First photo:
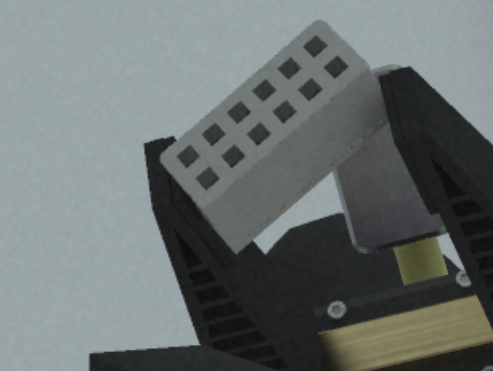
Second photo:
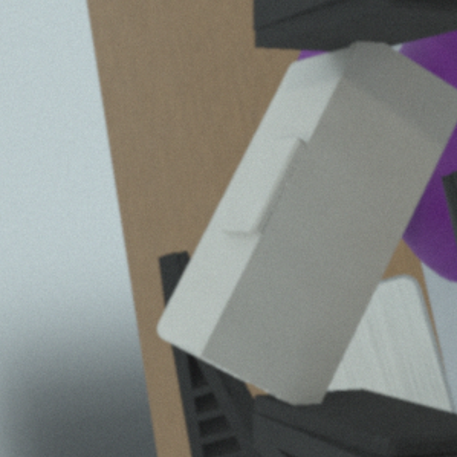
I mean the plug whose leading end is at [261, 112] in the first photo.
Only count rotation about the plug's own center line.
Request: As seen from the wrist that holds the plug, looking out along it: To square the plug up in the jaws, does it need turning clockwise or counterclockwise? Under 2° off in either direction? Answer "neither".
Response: Counterclockwise
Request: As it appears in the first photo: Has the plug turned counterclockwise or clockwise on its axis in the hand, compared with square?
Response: Counterclockwise
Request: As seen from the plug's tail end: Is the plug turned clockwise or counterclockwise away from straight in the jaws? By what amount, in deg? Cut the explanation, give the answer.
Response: 28° clockwise
